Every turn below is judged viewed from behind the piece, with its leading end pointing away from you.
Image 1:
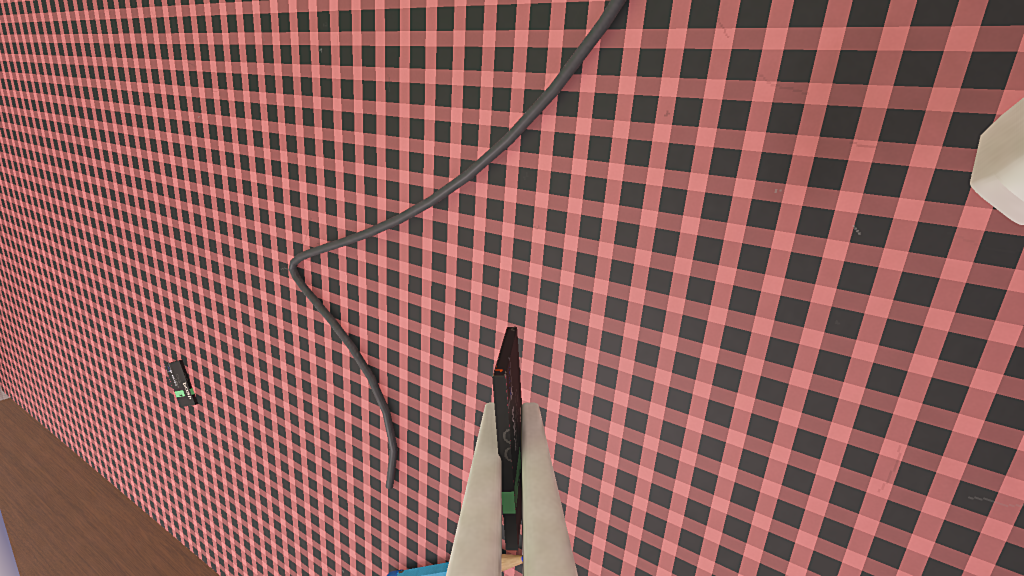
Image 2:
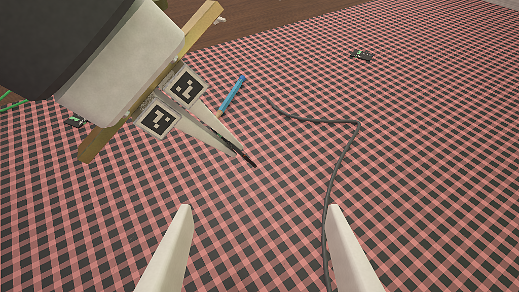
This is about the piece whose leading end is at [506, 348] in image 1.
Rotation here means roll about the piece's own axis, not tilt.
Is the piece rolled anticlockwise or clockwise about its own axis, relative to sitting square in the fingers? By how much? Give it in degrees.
5° anticlockwise
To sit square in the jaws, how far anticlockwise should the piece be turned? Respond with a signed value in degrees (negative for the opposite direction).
-5
